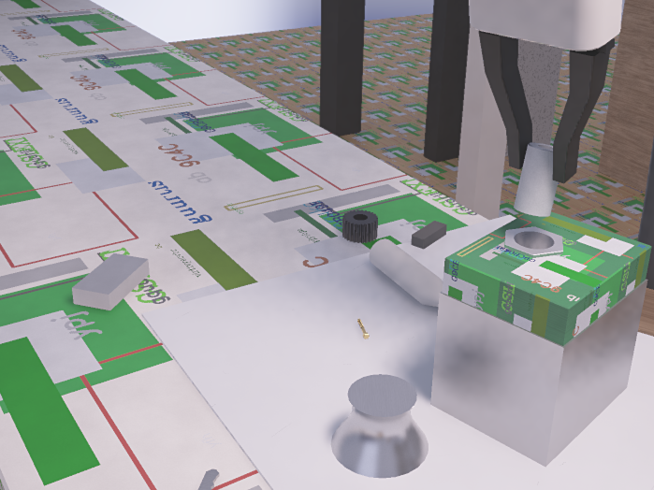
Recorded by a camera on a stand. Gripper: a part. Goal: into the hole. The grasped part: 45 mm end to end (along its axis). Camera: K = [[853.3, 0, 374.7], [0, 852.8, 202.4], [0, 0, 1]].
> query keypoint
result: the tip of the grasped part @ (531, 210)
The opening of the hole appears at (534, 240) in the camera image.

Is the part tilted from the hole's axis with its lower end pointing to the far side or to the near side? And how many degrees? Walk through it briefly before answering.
Lower end at (531, 210)
30 mm back along its center line: (541, 168)
If it were straight, that would be at (537, 170)
The difference has a component of 3.1 px to the far side
At about 0.53 px/mm, that's 3.1 / 0.53 = 5.8 mm
Its upper end leans asin(5.8 / 30) = 11° that way, so its lower end points to the near side
Answer: 11° to the near side
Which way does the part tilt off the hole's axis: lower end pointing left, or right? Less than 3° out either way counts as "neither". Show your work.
Lower end at (531, 210)
30 mm back along its center line: (541, 168)
If it were straight, that would be at (537, 170)
The difference has a component of 4.5 px right
At about 1.51 px/mm, that's 4.5 / 1.51 = 3.0 mm
Its upper end leans asin(3.0 / 30) = 6° that way, so its lower end points left
Answer: left
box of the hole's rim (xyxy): [513, 231, 554, 249]
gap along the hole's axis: 20.2 mm
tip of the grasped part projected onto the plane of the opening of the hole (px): (528, 237)
